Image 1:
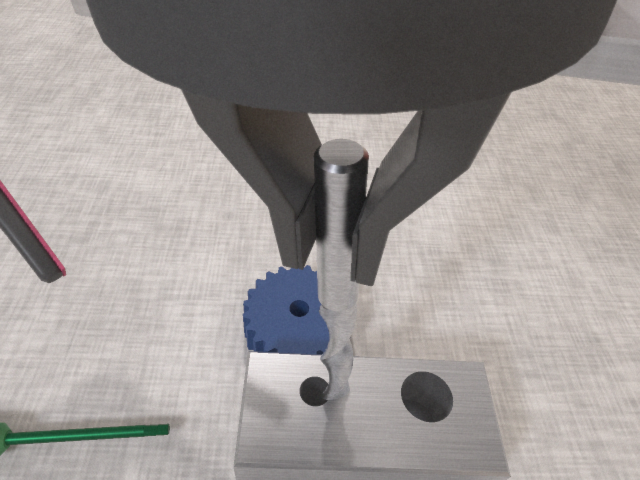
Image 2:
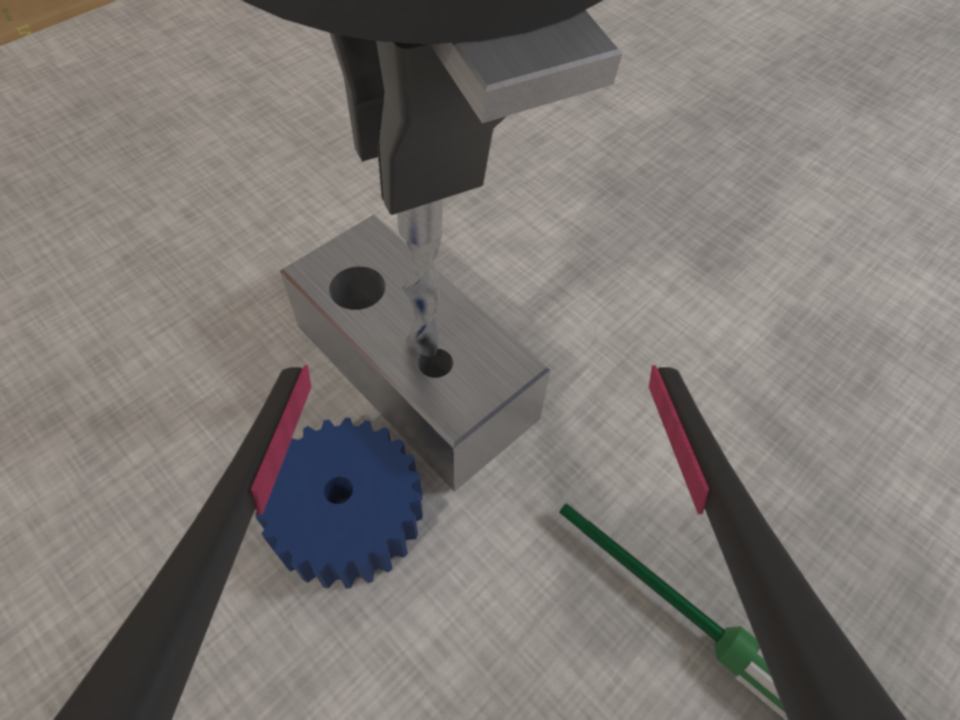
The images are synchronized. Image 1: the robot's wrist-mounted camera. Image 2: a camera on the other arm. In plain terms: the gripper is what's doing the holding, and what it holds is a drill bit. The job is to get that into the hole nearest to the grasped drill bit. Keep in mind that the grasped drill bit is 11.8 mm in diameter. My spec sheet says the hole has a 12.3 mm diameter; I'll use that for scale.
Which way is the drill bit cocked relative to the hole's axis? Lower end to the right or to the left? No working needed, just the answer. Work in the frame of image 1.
Right
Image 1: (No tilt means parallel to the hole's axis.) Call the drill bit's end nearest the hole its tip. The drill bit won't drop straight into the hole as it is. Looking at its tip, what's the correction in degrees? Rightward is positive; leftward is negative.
-5°
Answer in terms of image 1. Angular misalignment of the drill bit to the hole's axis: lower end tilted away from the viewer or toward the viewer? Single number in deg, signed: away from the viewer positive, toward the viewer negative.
0
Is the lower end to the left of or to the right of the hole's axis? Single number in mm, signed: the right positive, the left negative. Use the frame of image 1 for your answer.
8
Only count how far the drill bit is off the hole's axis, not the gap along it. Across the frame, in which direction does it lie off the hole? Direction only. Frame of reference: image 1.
right
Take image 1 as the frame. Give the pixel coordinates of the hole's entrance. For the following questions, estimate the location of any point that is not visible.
(315, 391)
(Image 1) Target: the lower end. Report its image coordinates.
(335, 392)
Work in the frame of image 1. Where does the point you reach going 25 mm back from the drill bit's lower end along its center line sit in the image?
(336, 361)
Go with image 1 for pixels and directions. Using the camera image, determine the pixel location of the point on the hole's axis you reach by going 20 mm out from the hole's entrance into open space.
(318, 367)
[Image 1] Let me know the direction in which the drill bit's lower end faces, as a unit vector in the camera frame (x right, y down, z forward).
[0.01, 0.68, 0.73]
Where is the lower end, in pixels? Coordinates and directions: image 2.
(421, 346)
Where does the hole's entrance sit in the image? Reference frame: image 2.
(435, 362)
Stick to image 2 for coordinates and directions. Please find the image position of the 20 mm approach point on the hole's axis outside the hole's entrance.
(433, 329)
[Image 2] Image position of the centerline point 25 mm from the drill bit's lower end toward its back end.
(421, 308)
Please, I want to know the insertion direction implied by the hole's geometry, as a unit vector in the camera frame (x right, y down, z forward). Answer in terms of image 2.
[-0.03, 0.54, 0.84]
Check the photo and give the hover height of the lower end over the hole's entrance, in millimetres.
1
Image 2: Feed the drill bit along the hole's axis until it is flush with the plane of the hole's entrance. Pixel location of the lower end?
(421, 347)
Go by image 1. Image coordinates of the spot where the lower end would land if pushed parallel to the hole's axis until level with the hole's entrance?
(335, 393)
